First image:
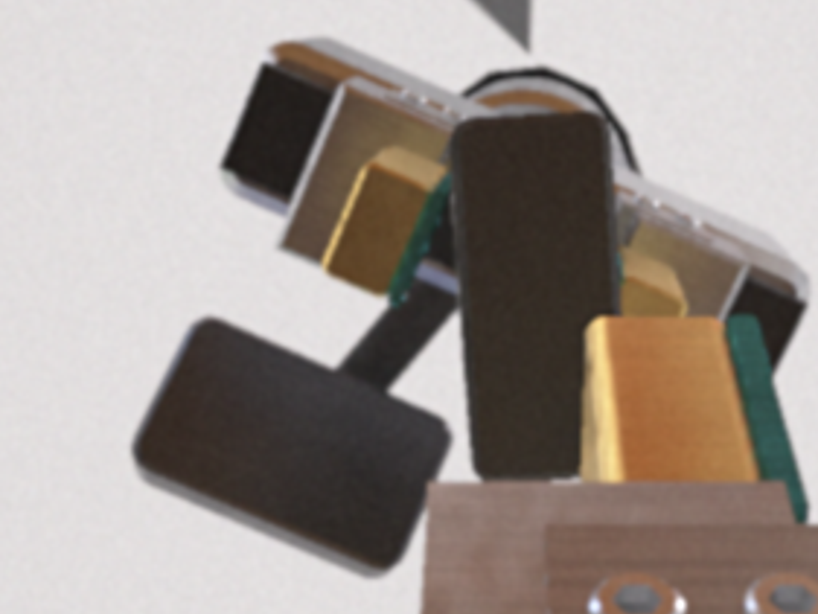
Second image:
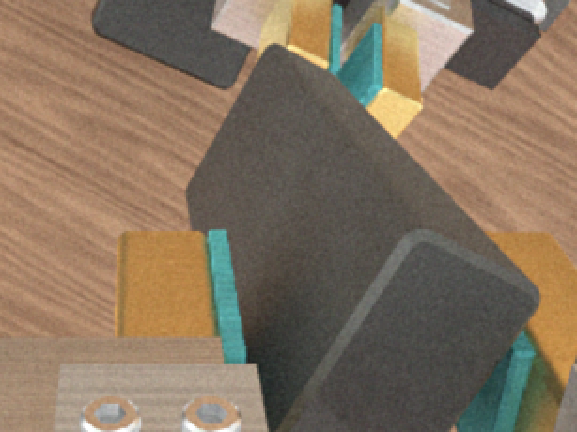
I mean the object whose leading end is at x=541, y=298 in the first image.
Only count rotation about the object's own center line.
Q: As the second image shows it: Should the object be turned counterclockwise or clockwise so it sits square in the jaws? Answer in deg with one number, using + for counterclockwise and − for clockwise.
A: 27.3
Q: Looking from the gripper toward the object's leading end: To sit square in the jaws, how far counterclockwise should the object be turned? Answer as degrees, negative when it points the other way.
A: 27.3
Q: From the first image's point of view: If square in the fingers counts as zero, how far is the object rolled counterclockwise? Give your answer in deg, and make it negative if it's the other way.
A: 27.3
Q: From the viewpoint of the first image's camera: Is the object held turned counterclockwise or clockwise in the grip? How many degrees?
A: 27.3° counterclockwise
